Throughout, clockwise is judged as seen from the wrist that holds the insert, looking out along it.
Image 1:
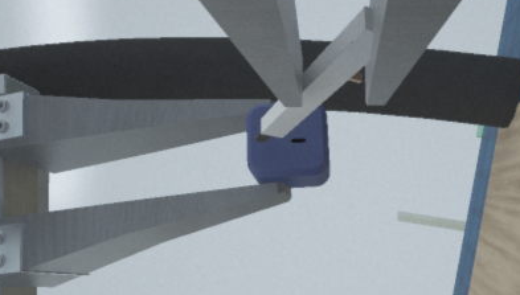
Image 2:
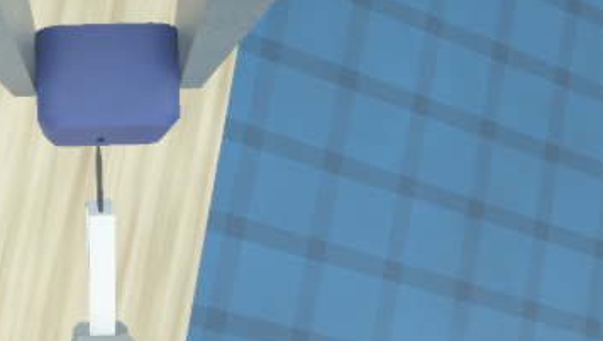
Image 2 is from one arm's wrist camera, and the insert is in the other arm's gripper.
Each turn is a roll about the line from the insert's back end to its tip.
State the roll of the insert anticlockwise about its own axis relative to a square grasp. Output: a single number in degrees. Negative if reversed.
-1
